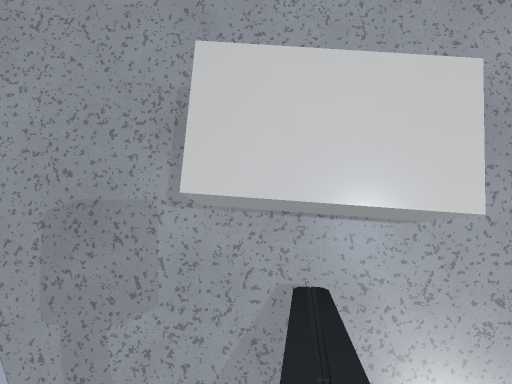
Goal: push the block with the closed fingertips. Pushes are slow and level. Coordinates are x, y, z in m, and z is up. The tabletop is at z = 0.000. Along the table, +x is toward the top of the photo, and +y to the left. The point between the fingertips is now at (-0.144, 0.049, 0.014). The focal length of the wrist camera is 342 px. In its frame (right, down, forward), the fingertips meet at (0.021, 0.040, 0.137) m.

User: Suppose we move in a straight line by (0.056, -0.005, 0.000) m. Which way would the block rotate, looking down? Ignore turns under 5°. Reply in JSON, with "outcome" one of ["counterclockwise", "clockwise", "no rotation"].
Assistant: {"outcome": "no rotation"}

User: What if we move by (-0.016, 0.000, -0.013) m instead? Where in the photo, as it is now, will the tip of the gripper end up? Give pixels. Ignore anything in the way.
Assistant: (305, 324)

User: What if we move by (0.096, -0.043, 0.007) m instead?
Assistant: (410, 56)
